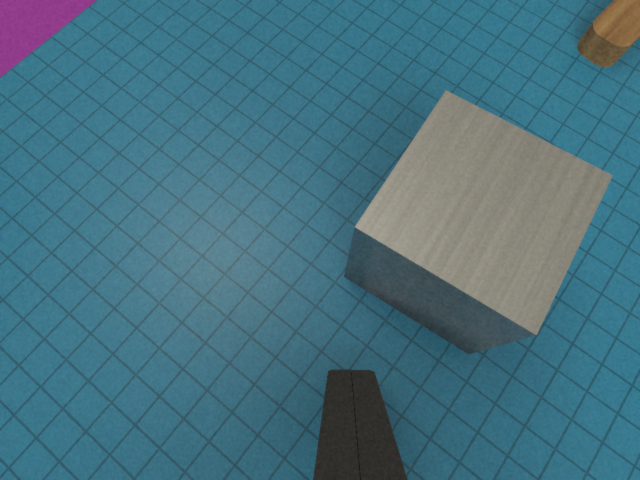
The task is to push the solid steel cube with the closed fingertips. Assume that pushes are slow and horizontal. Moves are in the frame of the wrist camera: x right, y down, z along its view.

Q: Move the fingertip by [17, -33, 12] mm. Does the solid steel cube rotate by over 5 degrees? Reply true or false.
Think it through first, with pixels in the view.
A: The push goes from [350, 377] to [399, 269].
In the view, it goes mostly up.
The center of mass is at [458, 233]. Projected to the push's height, it's at [446, 247].
The push's line passes left of the center of mass.
Pushing up, left of the center of mass, turns it clockwise.
Answer: true
